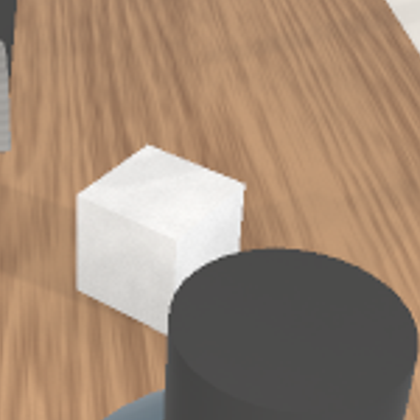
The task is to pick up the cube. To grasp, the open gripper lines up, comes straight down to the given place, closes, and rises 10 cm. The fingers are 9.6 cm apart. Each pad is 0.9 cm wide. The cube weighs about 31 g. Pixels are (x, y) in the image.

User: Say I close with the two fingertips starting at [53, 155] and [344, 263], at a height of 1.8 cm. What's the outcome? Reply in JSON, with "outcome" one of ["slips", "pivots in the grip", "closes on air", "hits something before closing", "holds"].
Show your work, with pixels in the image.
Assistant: Way in: clear.
The fingers overlap it by 1.5 cm from their tips.
Width at the pads: 3.2 cm
Once gripped, the pads press on it head-on.
Weight: about 31 g
Center of mass: [159, 237], 1.6 cm horizontally from the middle of where it's gripped
The pads can hold that.
Answer: {"outcome": "holds"}
